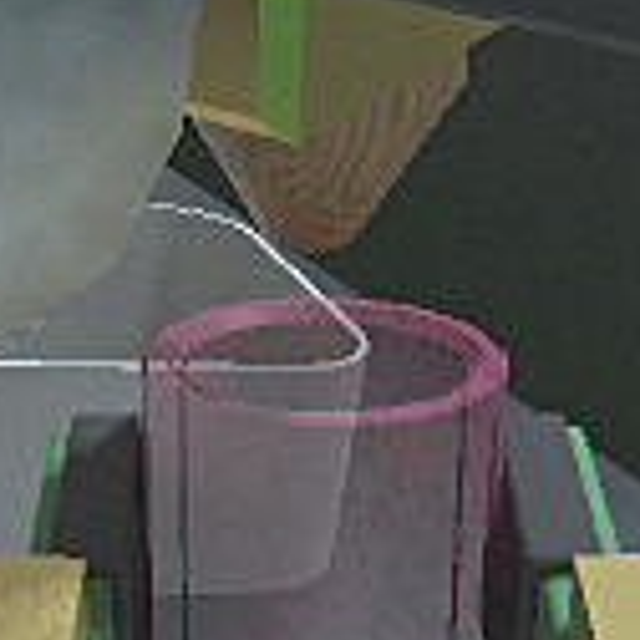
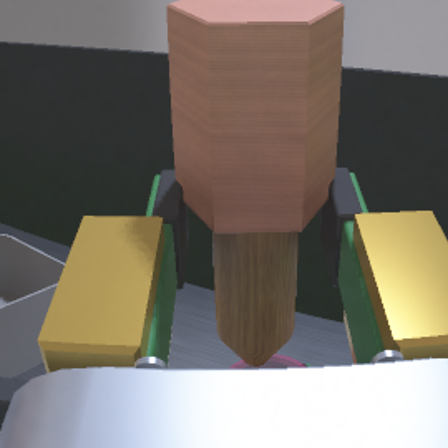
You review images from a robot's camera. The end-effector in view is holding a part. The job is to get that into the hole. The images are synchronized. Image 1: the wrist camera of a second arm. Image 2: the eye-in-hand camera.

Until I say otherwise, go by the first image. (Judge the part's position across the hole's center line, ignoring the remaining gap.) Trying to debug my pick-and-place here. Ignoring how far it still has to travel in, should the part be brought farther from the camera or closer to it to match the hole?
Closer
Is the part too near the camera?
No
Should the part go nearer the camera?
Yes
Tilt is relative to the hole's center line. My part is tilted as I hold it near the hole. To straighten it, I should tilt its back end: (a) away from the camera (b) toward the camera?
a
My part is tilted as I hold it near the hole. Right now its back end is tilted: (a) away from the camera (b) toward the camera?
b
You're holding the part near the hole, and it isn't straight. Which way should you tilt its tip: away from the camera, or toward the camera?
toward
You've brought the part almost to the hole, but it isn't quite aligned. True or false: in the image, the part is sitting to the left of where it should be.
True
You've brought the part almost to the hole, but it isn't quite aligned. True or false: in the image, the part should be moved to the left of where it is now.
False
